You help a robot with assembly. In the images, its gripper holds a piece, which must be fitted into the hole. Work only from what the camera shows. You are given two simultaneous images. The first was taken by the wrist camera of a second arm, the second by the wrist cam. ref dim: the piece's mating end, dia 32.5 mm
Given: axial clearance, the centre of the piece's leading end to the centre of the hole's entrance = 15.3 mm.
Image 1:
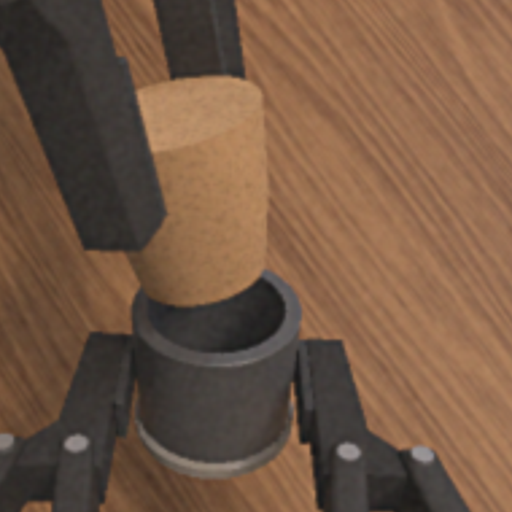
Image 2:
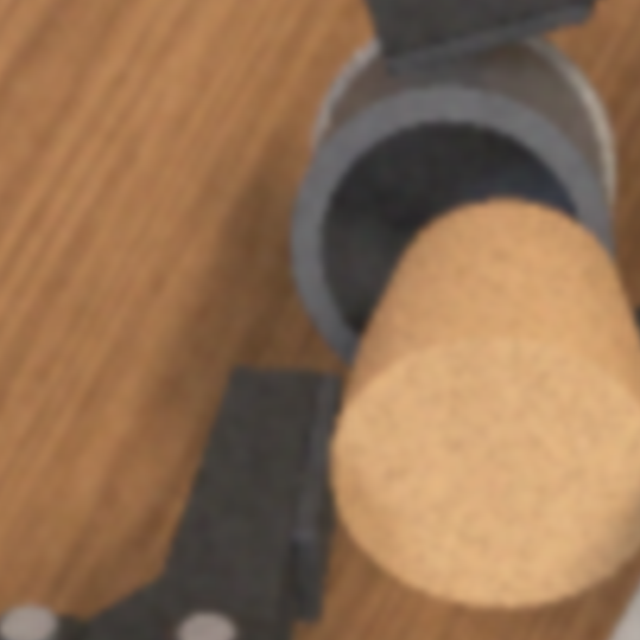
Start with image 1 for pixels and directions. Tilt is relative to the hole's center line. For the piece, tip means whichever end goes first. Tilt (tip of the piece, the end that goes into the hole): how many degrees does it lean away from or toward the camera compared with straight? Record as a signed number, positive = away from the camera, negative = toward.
-4.5°

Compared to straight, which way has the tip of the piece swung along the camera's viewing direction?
Toward the camera

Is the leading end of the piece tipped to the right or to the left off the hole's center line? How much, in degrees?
11.0 deg right

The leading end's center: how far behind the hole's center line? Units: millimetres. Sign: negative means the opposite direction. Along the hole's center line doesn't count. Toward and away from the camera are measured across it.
-6.5
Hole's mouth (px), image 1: (216, 306)
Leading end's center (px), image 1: (202, 268)
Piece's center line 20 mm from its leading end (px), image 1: (183, 179)
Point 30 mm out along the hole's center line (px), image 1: (219, 190)
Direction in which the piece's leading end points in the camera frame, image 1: [0.17, 0.71, 0.68]
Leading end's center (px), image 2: (507, 307)
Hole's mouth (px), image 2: (452, 255)
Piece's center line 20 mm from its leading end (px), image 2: (501, 407)
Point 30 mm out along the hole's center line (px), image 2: (440, 344)
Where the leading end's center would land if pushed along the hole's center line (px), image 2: (509, 264)
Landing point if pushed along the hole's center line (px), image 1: (202, 324)
